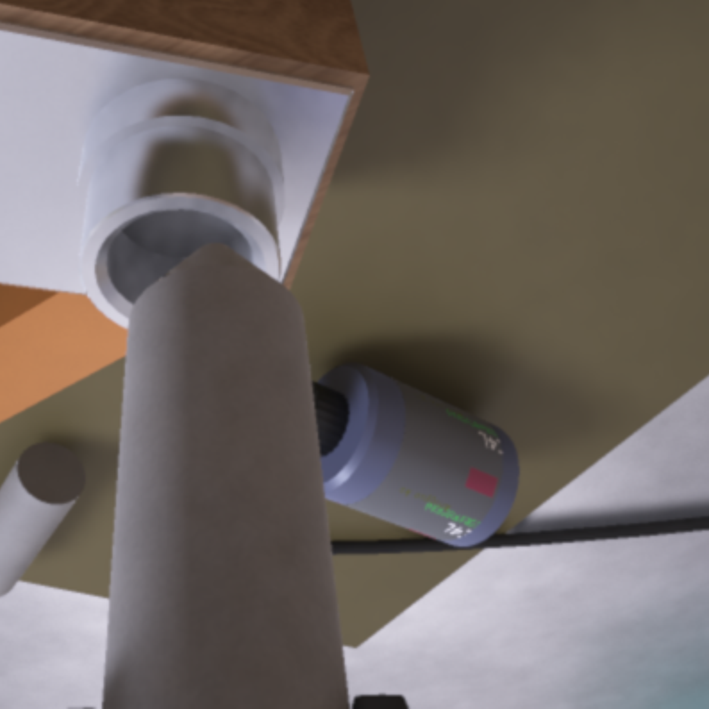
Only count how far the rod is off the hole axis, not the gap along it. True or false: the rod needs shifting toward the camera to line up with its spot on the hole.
False

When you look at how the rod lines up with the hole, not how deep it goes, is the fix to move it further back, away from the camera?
Yes

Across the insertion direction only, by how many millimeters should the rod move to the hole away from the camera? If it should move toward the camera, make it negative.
+15.7 mm

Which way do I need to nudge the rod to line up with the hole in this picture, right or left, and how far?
Left, 5.3 mm
